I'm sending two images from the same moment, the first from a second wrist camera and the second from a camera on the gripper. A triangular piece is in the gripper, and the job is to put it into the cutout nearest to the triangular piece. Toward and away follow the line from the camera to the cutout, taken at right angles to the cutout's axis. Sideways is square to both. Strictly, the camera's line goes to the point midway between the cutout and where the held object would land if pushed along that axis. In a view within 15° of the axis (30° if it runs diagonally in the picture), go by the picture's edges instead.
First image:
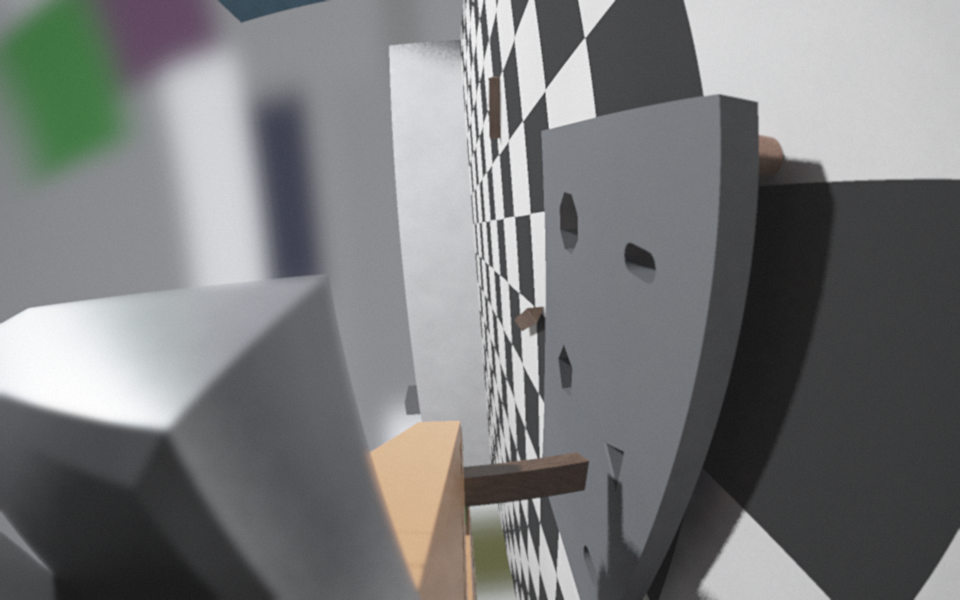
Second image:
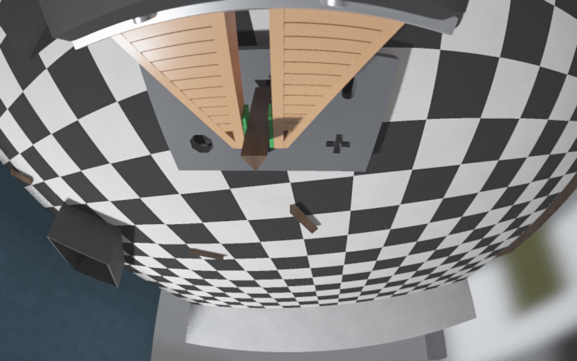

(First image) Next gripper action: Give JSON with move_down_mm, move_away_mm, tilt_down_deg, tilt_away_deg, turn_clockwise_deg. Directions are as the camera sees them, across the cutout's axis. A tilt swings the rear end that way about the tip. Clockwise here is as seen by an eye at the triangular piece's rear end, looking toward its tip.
{"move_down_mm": 0.0, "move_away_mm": 0.0, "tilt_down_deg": 0, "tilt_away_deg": 0, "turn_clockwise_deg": 0}
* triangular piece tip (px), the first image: (583, 467)
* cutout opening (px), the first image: (614, 461)
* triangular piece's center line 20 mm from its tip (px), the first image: (475, 482)
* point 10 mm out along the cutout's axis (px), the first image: (563, 471)
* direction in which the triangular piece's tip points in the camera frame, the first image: [0.99, -0.09, 0.06]
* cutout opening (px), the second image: (265, 85)
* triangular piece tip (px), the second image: (264, 91)
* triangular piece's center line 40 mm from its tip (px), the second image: (255, 154)
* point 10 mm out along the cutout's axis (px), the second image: (264, 95)
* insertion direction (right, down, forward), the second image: [0.00, -0.76, 0.65]
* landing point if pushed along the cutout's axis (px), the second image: (265, 85)
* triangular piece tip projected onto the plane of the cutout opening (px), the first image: (614, 461)
